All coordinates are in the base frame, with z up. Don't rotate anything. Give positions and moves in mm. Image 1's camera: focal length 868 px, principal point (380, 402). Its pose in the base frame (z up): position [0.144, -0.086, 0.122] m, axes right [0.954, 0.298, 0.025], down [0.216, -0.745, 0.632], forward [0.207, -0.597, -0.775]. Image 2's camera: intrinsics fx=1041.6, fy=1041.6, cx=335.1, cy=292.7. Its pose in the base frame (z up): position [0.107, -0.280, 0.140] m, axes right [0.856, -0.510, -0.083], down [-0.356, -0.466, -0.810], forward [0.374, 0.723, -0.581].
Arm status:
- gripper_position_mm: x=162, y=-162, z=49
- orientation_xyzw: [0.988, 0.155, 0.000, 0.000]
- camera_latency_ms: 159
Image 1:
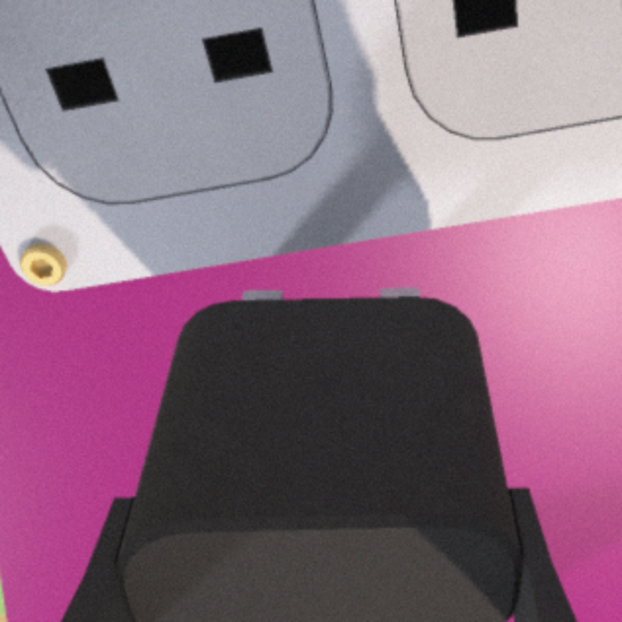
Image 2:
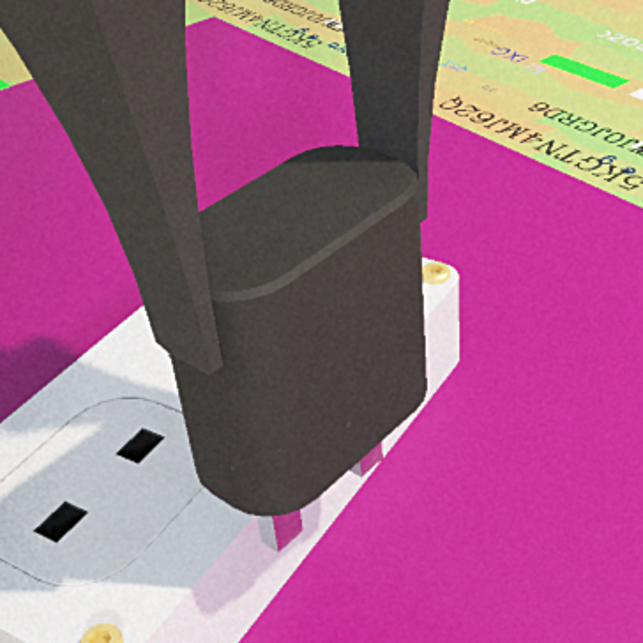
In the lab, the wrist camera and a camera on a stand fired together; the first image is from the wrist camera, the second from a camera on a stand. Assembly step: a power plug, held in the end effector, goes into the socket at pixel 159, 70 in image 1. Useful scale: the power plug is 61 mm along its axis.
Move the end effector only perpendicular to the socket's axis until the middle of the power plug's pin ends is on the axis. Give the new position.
x=130, y=-134, z=49
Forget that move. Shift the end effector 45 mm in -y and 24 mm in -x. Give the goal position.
x=138, y=-207, z=49
